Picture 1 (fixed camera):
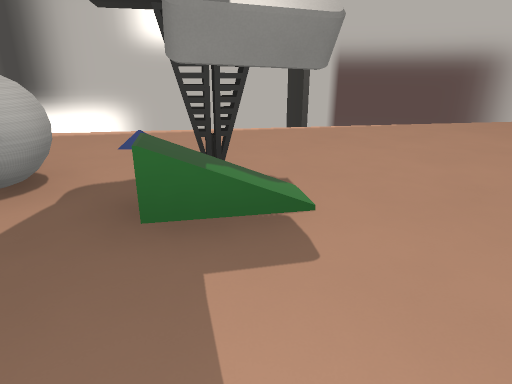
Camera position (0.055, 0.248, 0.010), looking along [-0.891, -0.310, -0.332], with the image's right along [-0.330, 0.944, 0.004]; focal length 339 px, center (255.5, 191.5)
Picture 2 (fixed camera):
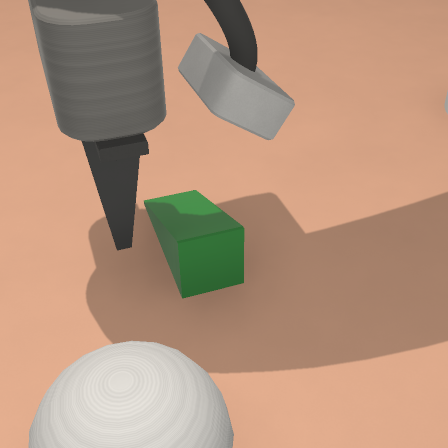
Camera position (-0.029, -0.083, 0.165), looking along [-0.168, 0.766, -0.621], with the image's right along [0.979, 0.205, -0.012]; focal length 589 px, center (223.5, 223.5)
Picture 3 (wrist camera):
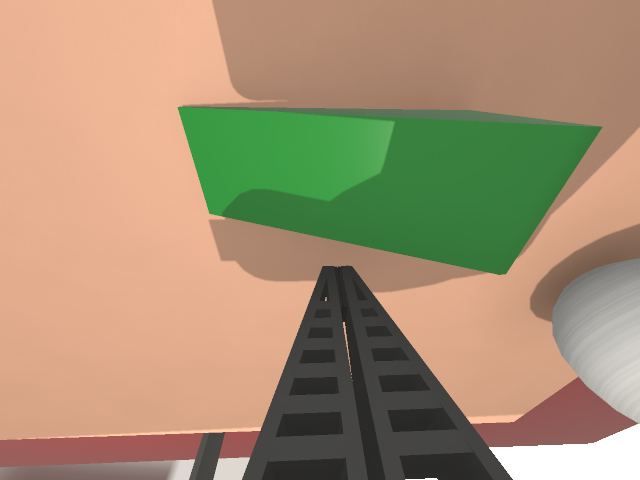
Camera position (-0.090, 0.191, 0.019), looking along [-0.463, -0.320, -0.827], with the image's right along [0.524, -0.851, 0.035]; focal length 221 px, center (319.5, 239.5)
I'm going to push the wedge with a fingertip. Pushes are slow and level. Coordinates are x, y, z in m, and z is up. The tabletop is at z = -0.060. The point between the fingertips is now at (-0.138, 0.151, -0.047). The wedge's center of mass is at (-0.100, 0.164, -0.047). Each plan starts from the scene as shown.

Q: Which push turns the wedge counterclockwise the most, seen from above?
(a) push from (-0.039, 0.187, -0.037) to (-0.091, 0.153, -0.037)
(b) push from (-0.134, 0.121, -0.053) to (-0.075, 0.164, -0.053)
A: (b)

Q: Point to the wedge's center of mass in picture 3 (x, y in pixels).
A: (372, 177)

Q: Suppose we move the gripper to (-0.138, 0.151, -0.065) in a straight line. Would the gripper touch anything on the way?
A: Yes.

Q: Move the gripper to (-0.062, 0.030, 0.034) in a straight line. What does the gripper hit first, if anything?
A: Nothing

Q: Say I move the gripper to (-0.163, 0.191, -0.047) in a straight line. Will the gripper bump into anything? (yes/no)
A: no
